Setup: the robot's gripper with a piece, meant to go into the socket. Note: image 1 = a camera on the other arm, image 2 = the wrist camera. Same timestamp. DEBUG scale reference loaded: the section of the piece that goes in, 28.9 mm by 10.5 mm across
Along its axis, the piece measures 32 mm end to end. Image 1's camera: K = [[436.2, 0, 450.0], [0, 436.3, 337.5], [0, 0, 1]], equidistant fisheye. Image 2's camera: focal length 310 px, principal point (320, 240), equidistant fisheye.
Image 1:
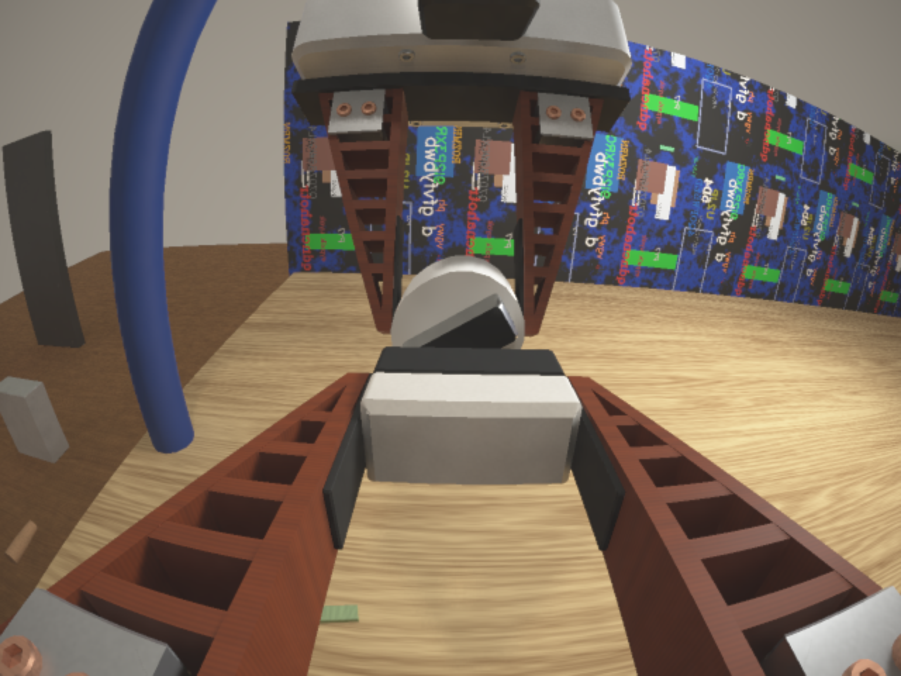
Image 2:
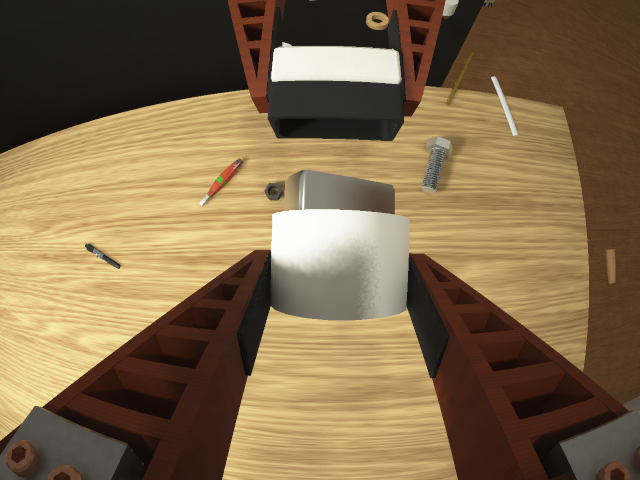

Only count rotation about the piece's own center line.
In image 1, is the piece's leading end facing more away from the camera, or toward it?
toward

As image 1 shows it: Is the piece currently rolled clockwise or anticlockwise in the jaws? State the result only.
anticlockwise
